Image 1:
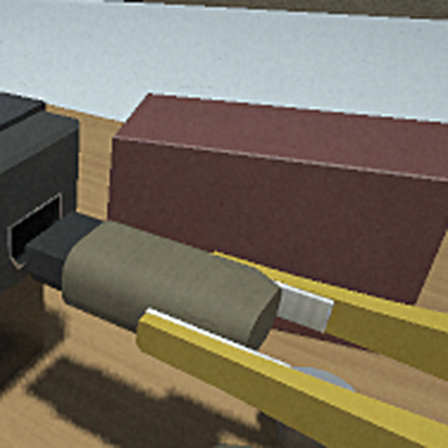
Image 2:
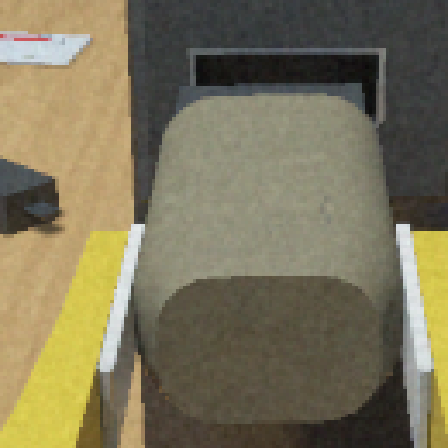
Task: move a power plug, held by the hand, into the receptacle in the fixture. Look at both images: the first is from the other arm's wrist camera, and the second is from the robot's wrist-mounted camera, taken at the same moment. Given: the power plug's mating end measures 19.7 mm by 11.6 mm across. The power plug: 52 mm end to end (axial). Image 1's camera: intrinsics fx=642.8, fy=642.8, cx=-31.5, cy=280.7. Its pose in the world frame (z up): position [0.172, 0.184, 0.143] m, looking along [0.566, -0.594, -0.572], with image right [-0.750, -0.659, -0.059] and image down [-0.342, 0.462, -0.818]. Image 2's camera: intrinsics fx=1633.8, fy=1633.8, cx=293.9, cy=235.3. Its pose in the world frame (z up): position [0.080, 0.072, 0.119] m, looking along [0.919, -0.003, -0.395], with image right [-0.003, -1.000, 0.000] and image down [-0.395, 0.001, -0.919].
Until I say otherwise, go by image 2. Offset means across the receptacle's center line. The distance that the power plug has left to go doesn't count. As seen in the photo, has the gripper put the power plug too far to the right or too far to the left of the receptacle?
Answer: It has put it too far to the left.

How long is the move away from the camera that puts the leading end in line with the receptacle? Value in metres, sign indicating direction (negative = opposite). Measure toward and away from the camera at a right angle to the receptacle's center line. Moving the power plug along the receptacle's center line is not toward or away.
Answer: -0.0014

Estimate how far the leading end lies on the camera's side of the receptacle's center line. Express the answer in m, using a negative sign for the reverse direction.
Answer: -0.0014

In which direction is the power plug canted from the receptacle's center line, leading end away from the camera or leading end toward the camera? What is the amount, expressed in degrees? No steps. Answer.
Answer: 0°

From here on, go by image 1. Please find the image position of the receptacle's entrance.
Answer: x=36, y=233

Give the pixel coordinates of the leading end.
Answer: x=49, y=247

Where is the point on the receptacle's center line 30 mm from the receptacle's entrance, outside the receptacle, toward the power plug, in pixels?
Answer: x=144, y=273

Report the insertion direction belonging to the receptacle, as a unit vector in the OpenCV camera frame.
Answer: [-0.75, -0.34, 0.57]

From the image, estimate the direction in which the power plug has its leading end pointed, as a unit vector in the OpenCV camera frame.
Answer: [-0.75, -0.34, 0.56]

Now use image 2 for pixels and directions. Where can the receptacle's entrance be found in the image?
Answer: x=287, y=106

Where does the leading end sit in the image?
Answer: x=271, y=134

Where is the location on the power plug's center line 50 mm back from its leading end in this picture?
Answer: x=269, y=340

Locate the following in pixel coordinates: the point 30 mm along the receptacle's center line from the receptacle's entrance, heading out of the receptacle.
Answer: x=286, y=207

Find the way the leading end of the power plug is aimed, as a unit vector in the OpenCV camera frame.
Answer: [-0.01, -0.39, 0.92]

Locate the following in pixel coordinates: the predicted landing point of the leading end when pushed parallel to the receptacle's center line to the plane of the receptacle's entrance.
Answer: x=272, y=118

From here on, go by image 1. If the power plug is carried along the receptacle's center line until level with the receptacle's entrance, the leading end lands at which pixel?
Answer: x=32, y=240

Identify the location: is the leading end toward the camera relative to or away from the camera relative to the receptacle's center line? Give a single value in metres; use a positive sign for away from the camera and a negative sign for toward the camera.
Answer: -0.0005

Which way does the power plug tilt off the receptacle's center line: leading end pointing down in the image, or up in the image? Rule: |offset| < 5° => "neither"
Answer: neither
